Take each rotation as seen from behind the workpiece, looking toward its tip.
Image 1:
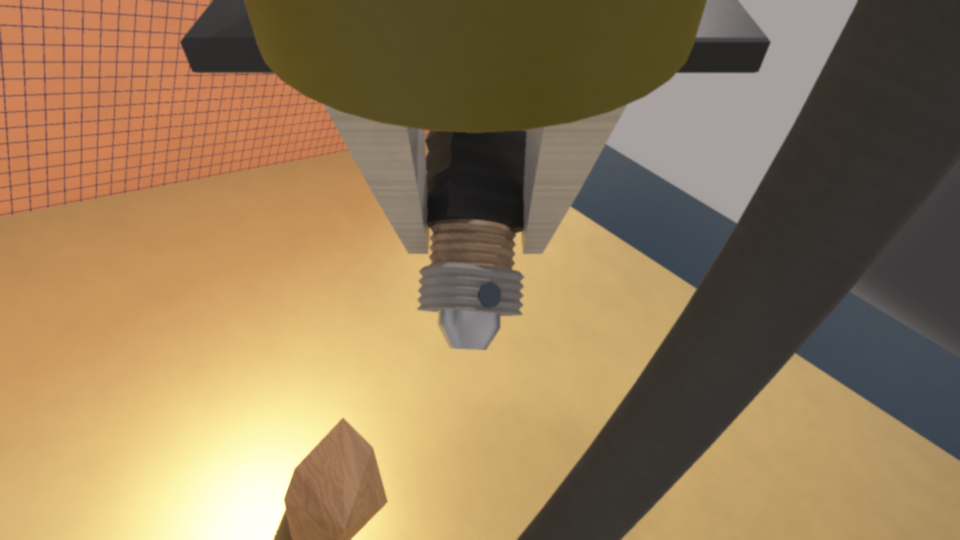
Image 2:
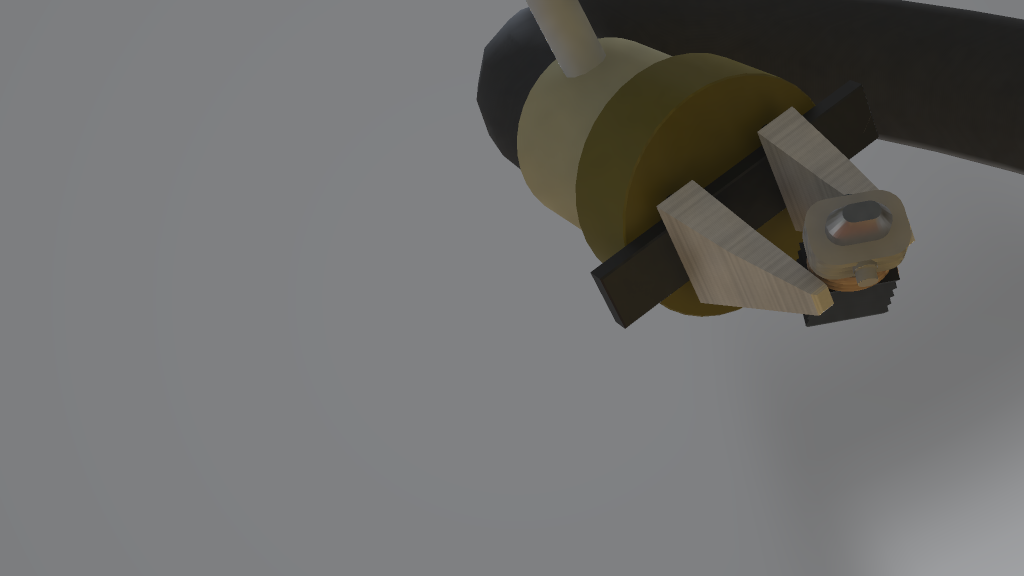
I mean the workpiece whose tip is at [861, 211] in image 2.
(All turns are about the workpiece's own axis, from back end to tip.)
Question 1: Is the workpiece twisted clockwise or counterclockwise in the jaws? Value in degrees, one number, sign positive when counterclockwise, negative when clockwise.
29.2
